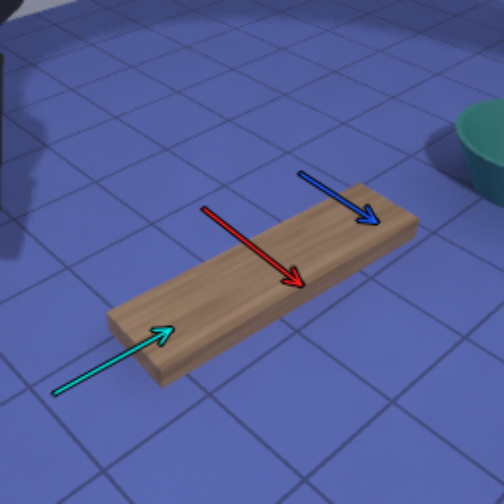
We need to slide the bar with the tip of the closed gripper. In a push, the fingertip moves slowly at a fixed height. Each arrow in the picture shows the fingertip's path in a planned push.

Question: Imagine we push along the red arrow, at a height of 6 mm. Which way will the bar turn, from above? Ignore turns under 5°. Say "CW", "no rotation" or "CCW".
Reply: CW
